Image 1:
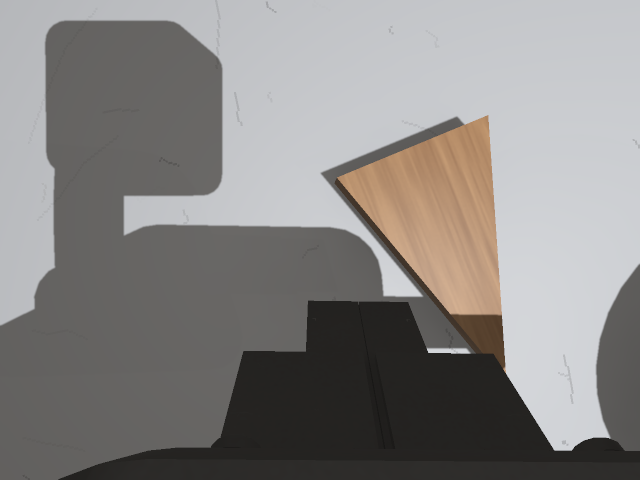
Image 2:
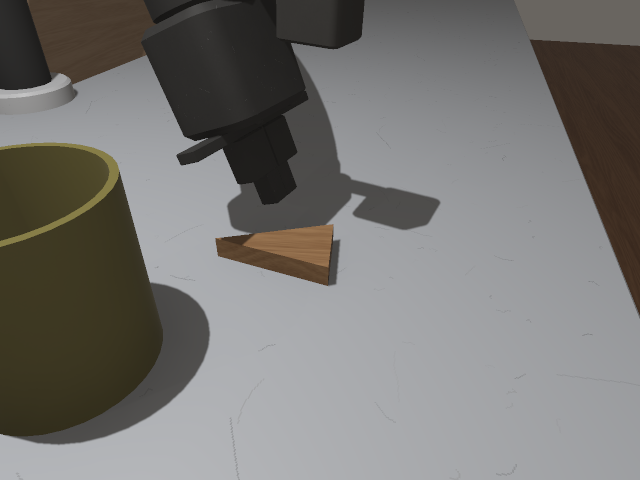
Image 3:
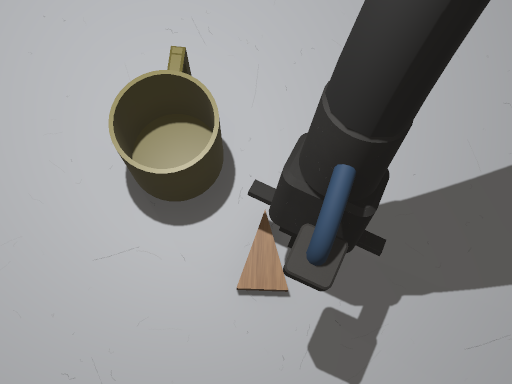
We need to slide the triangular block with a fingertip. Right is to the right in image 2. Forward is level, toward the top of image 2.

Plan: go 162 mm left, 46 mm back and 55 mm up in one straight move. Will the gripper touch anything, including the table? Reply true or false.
false
